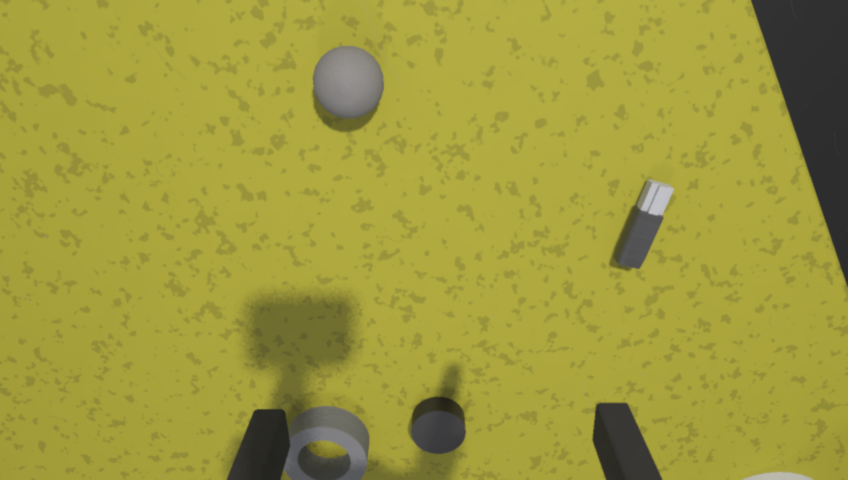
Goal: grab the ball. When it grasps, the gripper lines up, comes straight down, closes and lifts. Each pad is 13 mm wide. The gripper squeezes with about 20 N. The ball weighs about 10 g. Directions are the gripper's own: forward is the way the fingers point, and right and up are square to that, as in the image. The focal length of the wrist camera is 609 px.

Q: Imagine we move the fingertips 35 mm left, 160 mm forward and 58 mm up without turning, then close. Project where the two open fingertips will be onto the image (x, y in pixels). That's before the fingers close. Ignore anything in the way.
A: (271, 84) and (439, 79)

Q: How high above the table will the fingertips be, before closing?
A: 19 mm

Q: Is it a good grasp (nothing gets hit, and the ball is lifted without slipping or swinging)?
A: Yes

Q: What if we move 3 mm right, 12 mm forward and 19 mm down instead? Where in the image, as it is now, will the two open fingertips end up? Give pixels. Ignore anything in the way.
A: (314, 450) and (586, 445)

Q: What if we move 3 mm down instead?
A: (289, 438) and (592, 432)

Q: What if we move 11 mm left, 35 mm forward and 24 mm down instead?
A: (286, 413) and (524, 408)
